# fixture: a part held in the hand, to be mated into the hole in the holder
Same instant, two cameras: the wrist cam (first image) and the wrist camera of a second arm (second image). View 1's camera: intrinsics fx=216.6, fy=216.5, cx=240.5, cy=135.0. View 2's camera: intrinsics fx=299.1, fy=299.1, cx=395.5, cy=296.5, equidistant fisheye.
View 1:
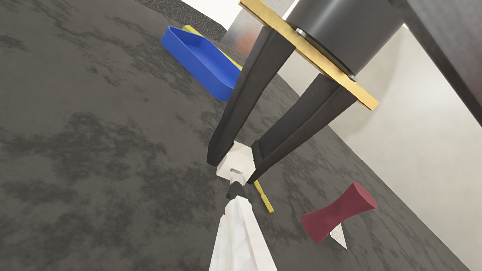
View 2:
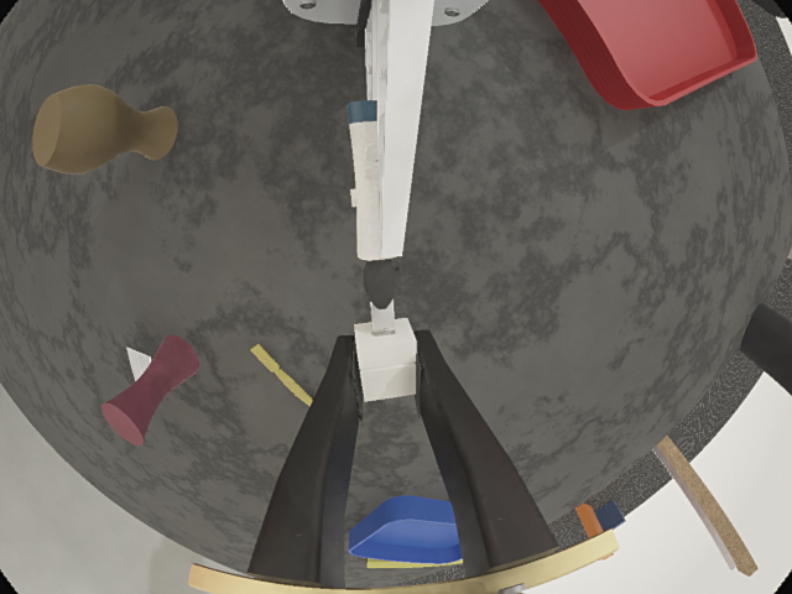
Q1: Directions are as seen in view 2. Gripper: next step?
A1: It's lined up and straight, so push it straight in.
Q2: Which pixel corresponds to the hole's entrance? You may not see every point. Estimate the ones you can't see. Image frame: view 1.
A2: (235, 172)
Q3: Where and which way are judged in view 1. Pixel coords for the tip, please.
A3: (236, 174)
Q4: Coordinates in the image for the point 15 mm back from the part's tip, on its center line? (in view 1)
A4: (237, 194)
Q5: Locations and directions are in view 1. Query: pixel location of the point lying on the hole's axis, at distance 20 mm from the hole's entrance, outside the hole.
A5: (237, 198)
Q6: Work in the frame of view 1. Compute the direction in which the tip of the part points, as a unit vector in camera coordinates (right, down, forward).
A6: [-0.06, -0.49, 0.87]
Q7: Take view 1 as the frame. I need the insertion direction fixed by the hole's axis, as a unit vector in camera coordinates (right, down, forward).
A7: [-0.07, -0.48, 0.87]
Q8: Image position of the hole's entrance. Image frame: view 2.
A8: (383, 332)
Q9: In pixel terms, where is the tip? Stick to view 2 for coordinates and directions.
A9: (383, 326)
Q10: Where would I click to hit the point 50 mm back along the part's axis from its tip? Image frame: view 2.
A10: (372, 152)
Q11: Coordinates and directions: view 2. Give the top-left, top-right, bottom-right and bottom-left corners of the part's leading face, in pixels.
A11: (372, 326), (393, 323), (394, 327), (372, 330)
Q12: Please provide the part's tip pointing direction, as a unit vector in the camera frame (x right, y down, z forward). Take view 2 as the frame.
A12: [0.04, 0.88, 0.47]
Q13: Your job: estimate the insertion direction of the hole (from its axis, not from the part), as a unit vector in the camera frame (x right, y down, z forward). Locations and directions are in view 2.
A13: [0.04, 0.88, 0.48]
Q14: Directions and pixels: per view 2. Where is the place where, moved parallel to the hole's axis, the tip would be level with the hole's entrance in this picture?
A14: (383, 332)
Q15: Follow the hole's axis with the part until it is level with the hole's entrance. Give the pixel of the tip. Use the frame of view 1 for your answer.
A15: (235, 172)
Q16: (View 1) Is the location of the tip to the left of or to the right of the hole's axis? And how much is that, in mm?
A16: 0.0 mm
